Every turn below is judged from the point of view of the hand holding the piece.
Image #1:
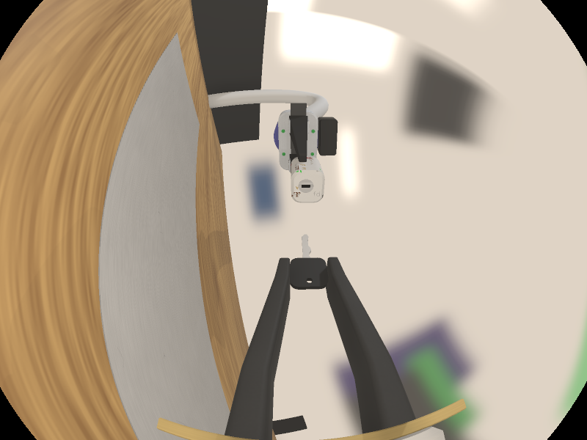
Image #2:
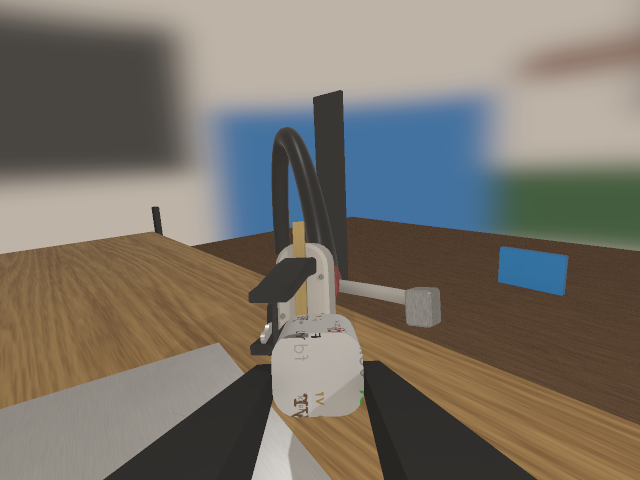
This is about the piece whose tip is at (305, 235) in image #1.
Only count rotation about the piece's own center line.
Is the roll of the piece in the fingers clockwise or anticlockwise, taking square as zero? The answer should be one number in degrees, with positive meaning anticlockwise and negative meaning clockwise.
0.0

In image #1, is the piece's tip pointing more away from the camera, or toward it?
Away
